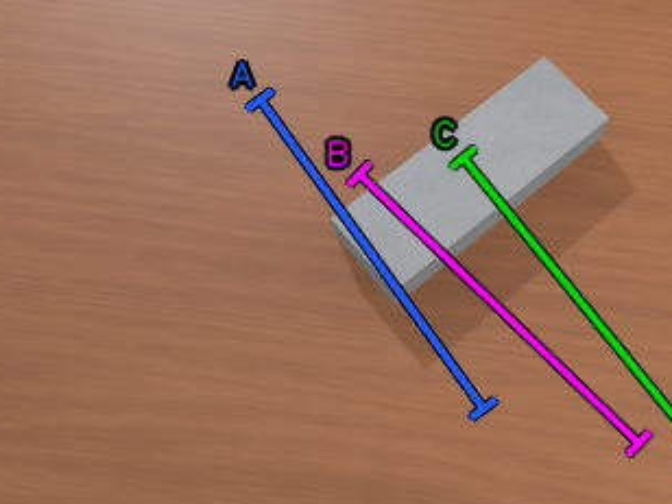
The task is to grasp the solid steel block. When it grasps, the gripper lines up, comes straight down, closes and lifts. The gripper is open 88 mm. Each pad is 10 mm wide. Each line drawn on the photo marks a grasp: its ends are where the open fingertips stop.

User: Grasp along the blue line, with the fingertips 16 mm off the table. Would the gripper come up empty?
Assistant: Yes.
